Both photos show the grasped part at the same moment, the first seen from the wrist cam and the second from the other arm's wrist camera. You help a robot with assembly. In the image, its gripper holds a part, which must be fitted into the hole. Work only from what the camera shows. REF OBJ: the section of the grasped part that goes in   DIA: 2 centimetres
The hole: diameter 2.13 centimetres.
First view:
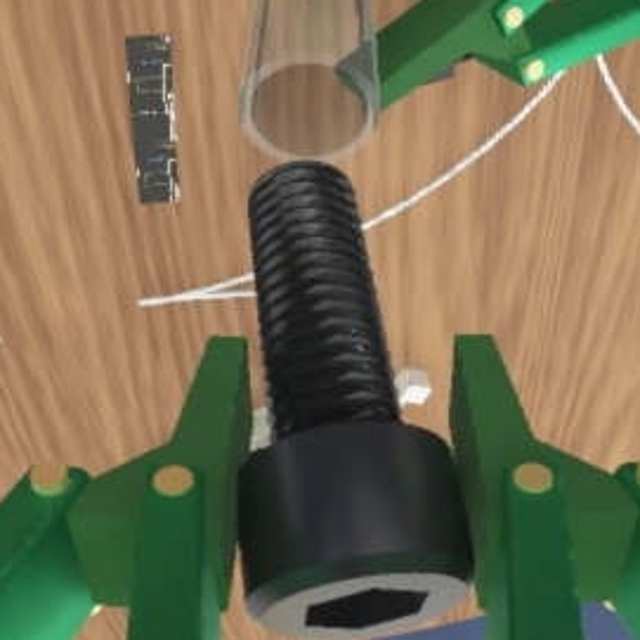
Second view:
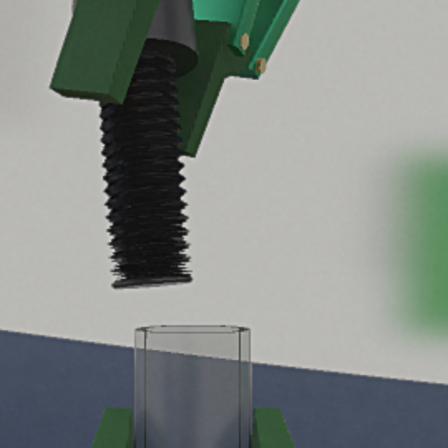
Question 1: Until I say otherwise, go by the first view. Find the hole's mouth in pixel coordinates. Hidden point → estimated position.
(309, 111)

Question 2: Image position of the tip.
(300, 197)

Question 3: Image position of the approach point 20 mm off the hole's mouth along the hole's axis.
(306, 188)

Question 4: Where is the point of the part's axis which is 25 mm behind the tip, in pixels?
(317, 308)

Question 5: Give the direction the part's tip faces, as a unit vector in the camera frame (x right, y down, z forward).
[-0.13, -0.72, 0.68]

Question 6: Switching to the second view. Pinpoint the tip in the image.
(152, 285)

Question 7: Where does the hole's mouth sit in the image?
(192, 329)

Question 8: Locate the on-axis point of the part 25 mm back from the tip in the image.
(144, 181)

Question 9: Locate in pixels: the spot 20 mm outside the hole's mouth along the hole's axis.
(192, 241)

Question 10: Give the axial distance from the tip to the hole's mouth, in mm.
11

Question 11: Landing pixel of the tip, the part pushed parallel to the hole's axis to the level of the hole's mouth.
(152, 331)

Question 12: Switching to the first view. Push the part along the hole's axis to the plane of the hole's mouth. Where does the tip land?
(302, 158)

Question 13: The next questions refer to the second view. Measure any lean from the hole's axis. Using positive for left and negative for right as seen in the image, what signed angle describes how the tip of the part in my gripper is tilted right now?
-4.9°

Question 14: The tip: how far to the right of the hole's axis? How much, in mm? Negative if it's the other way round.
-9

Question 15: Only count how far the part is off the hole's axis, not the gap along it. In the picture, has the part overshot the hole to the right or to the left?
It has overshot to the left.

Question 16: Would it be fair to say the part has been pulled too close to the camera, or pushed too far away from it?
pushed

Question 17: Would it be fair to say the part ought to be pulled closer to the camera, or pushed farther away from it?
pulled

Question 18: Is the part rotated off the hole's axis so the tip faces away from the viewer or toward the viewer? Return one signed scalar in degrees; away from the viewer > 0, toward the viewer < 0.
6.3

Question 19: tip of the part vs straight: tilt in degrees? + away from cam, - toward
+6.3°
